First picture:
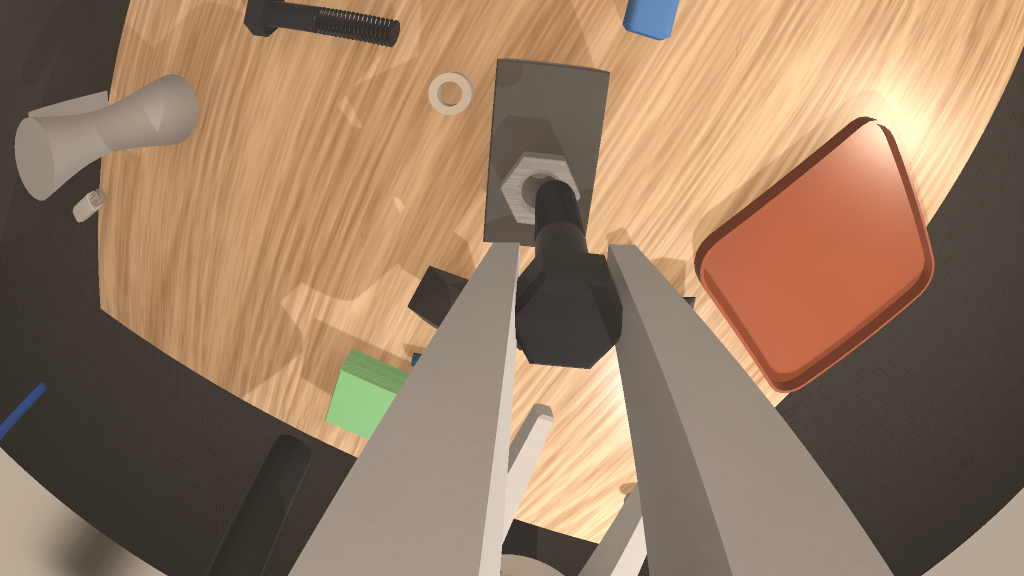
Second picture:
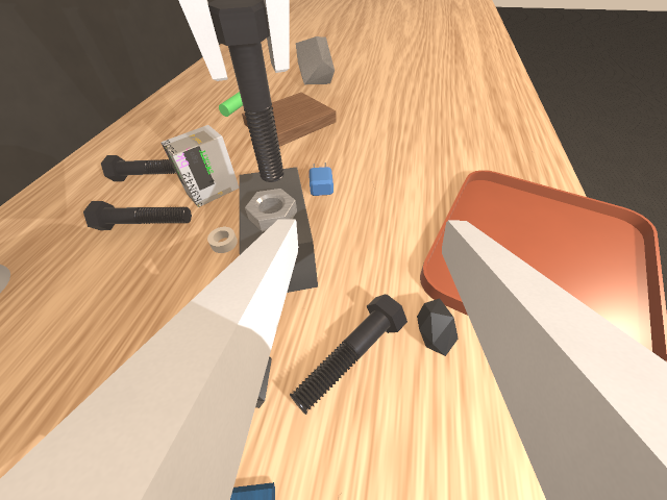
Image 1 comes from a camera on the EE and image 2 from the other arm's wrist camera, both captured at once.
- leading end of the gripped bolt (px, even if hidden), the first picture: (555, 198)
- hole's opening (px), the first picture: (540, 192)
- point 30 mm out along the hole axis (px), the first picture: (540, 216)
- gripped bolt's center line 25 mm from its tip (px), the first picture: (557, 220)
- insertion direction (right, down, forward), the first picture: [0.06, -0.48, 0.87]
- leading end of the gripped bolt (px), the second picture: (272, 175)
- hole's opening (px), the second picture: (270, 203)
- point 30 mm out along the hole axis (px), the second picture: (261, 166)
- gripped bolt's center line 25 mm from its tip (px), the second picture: (265, 140)
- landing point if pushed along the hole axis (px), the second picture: (277, 198)
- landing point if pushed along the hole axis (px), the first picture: (553, 184)
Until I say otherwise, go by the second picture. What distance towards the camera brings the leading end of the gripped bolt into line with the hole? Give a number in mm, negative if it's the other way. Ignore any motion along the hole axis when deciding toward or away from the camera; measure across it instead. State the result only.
4.0
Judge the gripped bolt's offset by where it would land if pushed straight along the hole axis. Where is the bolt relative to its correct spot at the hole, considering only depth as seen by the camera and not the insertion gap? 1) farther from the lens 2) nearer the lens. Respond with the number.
1
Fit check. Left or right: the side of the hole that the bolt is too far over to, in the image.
Right
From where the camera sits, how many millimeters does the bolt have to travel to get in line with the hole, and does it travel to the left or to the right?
5.6 mm, to the left
